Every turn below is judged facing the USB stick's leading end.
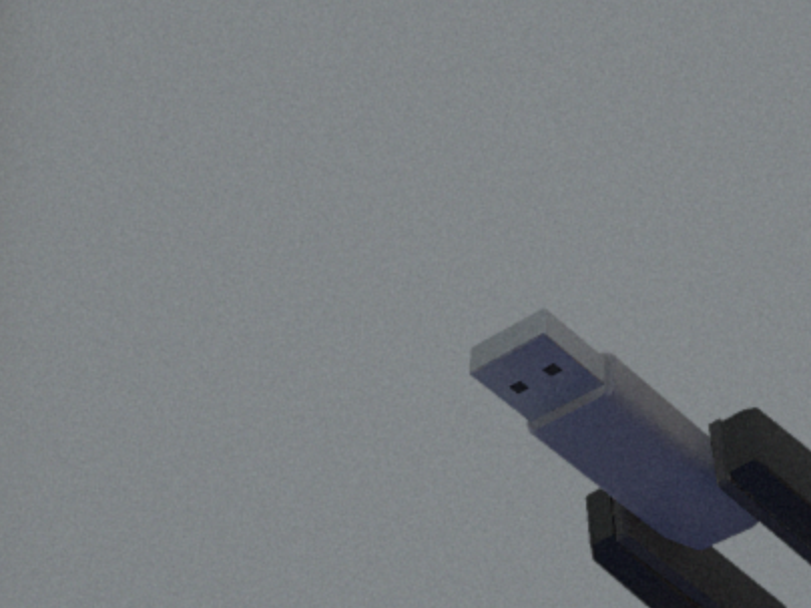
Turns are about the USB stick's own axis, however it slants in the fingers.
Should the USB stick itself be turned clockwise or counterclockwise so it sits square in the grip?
counterclockwise
